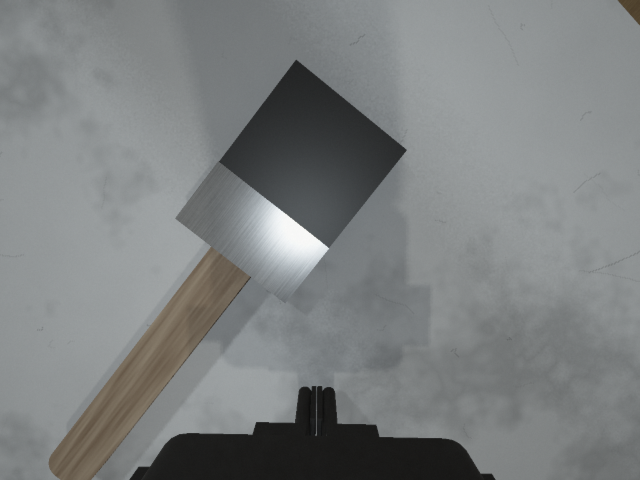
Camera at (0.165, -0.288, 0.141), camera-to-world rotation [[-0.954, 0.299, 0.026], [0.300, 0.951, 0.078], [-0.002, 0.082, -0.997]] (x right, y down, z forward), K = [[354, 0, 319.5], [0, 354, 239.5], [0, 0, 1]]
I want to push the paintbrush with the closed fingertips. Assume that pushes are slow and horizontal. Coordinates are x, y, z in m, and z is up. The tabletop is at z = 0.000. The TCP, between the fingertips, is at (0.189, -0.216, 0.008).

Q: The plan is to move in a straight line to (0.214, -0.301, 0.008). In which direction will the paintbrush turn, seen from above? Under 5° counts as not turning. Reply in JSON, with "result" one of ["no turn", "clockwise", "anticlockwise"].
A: {"result": "clockwise"}
